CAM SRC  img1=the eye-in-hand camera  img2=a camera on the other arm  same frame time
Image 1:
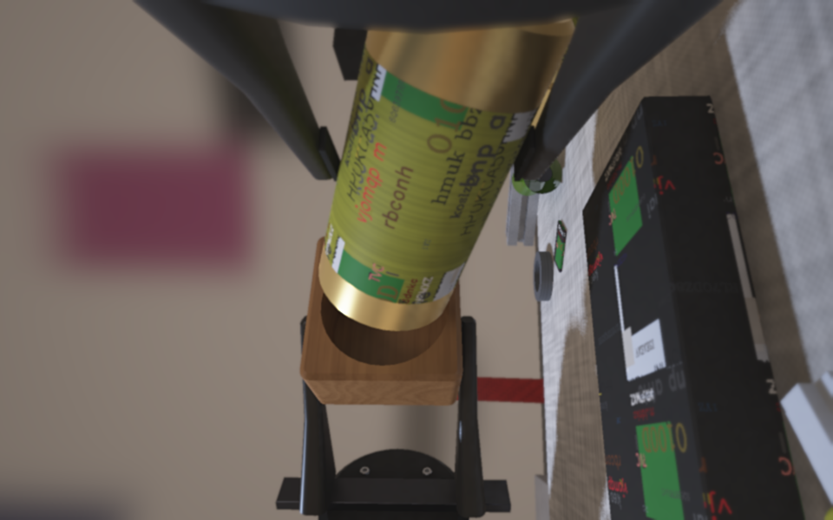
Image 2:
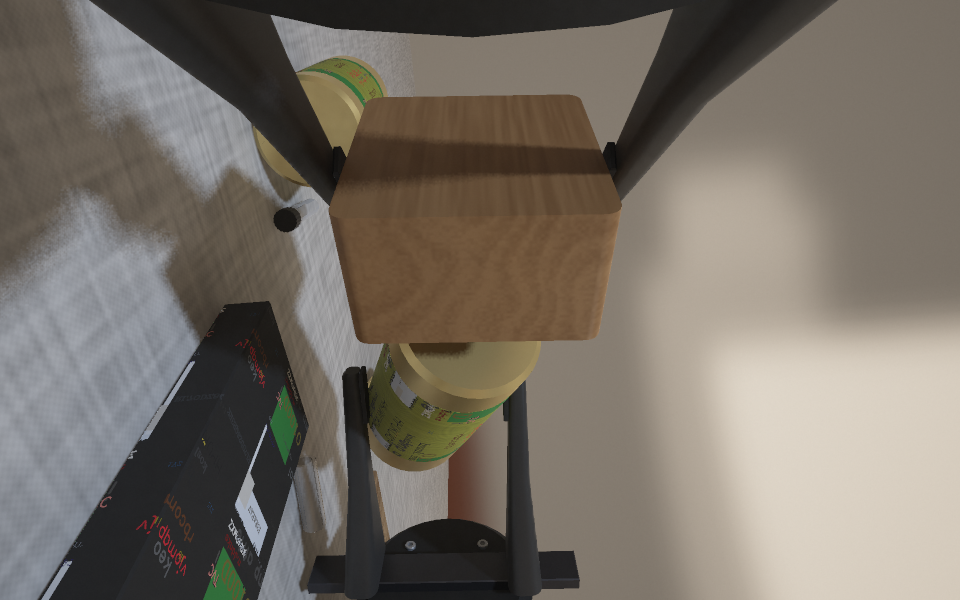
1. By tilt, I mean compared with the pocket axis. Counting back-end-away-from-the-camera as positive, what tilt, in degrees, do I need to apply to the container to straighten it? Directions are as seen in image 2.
-19 degrees

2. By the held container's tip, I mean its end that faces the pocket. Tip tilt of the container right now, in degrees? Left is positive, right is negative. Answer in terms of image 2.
-16°

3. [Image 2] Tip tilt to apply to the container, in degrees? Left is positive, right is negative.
+16°

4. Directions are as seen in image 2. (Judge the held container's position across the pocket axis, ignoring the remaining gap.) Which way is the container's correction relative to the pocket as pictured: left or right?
Right

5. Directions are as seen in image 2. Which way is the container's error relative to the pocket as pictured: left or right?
Left

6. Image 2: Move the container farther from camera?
Yes

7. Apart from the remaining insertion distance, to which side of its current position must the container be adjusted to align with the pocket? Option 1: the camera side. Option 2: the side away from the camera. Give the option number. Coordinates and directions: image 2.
2

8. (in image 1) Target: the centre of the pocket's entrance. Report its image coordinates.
[385, 303]

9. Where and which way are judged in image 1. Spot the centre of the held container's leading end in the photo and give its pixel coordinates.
[384, 283]

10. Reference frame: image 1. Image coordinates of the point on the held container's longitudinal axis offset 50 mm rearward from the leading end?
[425, 160]

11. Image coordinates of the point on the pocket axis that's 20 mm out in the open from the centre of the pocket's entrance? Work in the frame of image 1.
[380, 278]

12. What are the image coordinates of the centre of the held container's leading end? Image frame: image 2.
[472, 323]

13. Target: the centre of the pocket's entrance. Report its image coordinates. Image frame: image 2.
[474, 271]

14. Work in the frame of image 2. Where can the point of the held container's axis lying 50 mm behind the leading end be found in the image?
[436, 382]

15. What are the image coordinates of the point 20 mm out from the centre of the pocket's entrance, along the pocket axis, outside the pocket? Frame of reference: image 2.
[475, 323]

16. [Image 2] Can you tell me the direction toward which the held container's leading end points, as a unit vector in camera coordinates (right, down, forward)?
[0.28, -0.48, -0.83]

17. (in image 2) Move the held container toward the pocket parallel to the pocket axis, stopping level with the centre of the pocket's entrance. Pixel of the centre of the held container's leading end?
[471, 274]

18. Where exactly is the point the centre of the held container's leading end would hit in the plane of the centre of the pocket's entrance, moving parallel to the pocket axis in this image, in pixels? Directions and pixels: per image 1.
[387, 305]

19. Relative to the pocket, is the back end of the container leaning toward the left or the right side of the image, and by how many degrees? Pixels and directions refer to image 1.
Toward the right side, 20 degrees

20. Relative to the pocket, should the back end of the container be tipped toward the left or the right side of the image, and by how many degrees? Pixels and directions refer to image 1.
Toward the left side, 20 degrees
